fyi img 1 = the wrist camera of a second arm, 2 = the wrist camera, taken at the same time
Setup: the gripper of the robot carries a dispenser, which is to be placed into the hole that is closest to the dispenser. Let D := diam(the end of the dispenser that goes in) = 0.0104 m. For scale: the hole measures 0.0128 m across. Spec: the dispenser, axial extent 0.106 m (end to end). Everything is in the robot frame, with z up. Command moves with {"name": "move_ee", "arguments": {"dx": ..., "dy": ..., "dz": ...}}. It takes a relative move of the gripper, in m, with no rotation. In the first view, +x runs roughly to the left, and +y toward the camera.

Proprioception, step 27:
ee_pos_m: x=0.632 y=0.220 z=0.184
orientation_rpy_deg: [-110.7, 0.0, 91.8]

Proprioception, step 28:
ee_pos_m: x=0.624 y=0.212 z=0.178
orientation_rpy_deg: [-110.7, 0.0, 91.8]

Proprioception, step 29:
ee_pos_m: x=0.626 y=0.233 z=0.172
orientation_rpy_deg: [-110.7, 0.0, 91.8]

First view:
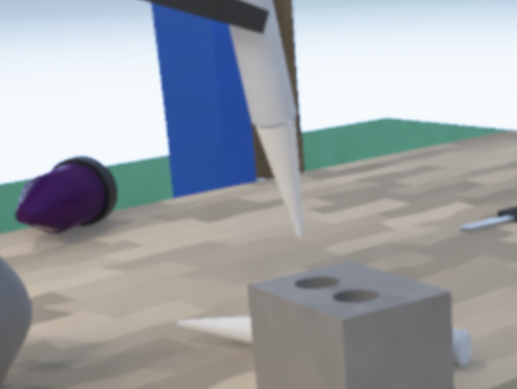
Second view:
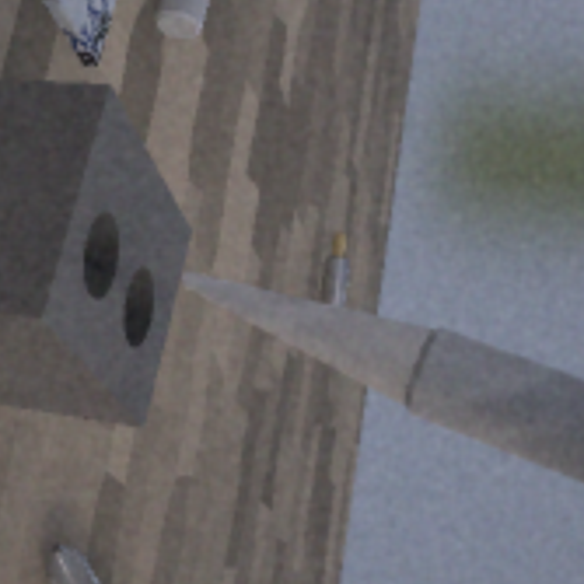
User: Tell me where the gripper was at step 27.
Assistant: x=0.632 y=0.220 z=0.184
